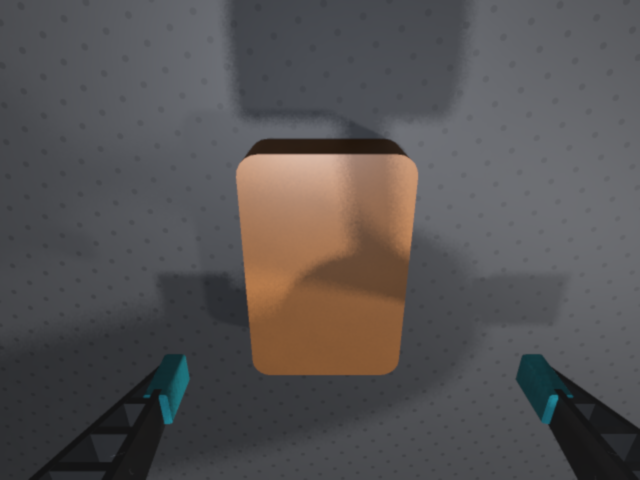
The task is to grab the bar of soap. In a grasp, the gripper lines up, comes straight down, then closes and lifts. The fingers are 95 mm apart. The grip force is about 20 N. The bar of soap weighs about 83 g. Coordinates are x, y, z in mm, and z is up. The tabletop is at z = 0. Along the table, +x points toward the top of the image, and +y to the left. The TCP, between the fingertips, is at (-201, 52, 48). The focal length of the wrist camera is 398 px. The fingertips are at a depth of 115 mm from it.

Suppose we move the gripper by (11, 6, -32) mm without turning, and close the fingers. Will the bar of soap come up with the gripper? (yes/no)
yes

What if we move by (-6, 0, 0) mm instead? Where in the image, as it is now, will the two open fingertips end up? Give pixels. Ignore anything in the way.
(190, 382) and (513, 382)

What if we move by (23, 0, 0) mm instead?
(176, 299) and (535, 299)

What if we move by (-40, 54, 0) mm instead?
(40, 460) and (329, 460)

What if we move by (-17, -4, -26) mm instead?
(227, 352) and (488, 352)

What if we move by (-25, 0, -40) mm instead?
(226, 343) and (460, 343)

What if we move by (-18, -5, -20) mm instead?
(224, 366) and (494, 366)
